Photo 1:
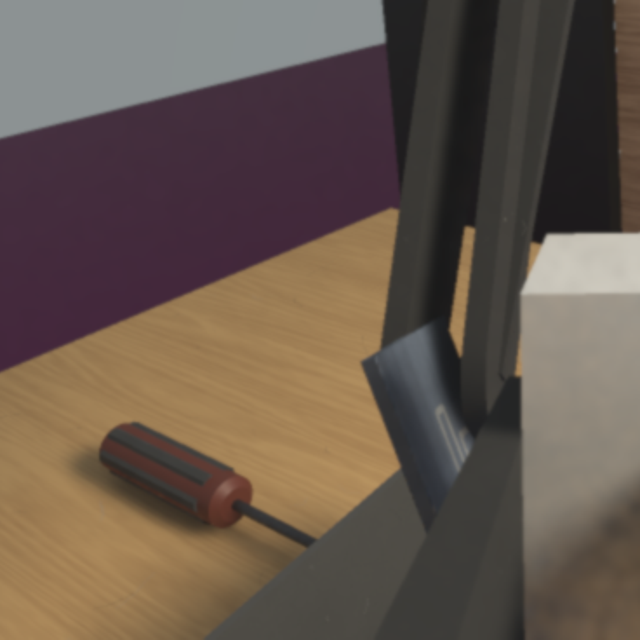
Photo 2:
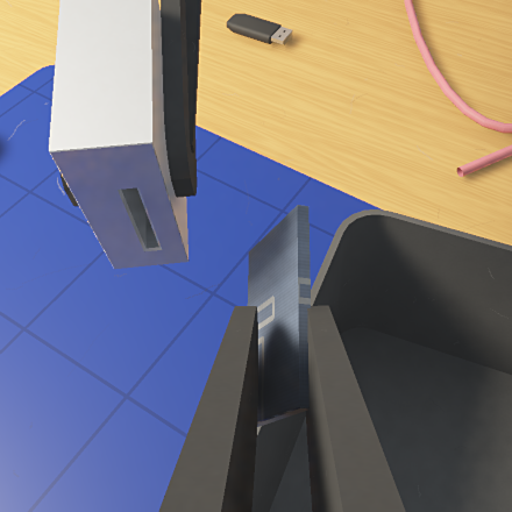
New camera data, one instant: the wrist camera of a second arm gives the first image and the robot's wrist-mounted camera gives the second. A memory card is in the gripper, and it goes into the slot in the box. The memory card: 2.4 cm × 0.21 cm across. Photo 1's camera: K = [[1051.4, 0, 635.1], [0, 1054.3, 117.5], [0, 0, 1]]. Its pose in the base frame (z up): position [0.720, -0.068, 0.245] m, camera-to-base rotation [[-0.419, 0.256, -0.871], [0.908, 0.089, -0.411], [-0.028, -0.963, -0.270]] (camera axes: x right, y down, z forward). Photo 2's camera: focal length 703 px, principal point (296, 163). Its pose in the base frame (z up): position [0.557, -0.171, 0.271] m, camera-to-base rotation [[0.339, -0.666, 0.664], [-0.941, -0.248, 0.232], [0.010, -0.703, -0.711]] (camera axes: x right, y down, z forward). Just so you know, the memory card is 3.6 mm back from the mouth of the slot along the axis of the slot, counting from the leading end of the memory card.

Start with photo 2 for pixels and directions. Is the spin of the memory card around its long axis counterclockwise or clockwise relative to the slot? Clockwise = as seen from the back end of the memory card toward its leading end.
clockwise

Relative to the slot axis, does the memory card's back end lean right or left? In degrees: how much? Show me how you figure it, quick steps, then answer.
Leading end at (276, 230)
30 mm back along its center line: (276, 405)
If it were straight, that would be at (295, 402)
The difference has a component of 18.1 px left
At about 6.3 px/mm, that's 18.1 / 6.3 = 2.9 mm
Its back end leans asin(2.9 / 30) = 6° that way, so its leading end points right
=> left, 6 degrees

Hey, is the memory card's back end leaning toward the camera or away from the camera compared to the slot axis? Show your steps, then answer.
If it were straight, the memory card would be seen about 65° from end-on
It's seen about 68° from end-on
Its back end leans 68 - 65 = 3° away from the camera, so its leading end points toward the camera
=> away

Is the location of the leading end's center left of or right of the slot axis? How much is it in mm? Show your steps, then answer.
Leading end at (276, 230), slot at (141, 222)
Gap along the axis ≈ 3.6 mm
Pushed straight in, it lands at (274, 211)
Its miss has a component of 133.2 px right
Scale that way ≈ 5.61 px/mm
Offset = 133.2 / 5.61 = 23.7 mm
=> right, 23.7 mm

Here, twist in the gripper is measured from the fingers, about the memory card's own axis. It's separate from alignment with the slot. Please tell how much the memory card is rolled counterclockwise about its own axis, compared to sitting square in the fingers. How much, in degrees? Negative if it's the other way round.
-22
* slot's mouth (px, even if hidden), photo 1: (601, 453)
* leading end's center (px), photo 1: (403, 453)
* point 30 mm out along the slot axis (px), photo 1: (603, 382)
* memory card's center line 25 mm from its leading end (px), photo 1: (455, 403)
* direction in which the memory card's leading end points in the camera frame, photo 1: [-0.08, -0.03, -1.00]
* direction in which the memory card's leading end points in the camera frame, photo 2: [-0.01, -0.89, 0.46]
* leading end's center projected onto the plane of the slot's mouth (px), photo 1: (397, 463)

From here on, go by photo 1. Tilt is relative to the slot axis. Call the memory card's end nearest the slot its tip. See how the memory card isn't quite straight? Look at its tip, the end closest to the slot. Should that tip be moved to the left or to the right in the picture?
Right

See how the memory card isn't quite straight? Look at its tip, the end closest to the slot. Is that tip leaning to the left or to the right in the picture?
Left
